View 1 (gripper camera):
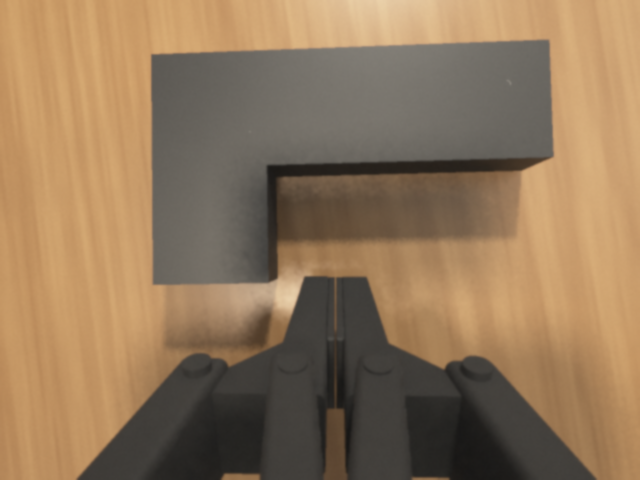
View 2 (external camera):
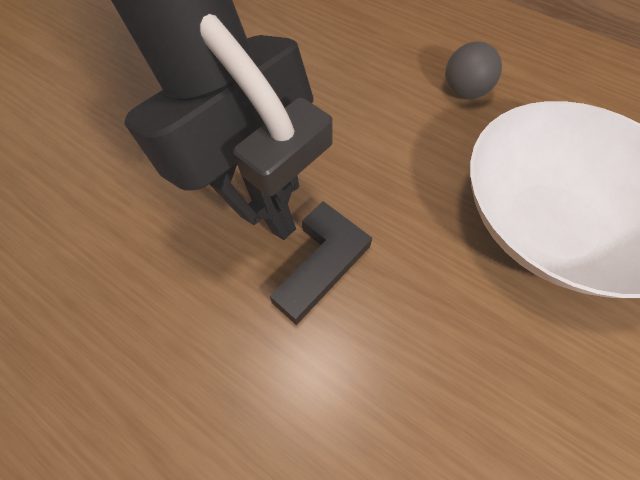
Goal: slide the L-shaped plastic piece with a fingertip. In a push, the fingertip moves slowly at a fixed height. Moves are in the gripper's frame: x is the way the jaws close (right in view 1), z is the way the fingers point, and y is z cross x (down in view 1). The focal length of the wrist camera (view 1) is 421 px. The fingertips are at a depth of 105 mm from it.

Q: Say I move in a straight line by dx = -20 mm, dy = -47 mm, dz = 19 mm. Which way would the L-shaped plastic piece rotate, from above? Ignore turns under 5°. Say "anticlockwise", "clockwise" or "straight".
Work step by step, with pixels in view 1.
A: The push goes from (335, 305) to (257, 104).
In view 1, it goes mostly up.
The center of mass is at (317, 141).
The push's line passes left of the center of mass.
Pushing up, left of the center of mass, turns it clockwise.
Answer: clockwise
